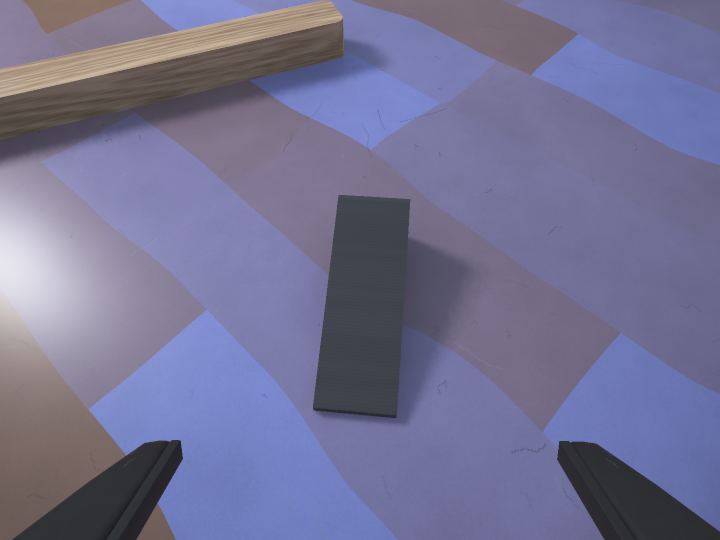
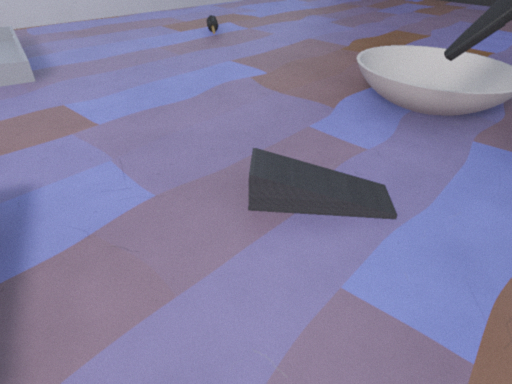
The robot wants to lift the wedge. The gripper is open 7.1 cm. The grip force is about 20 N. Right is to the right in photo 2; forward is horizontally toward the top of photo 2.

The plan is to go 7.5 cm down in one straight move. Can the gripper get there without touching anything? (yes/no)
no
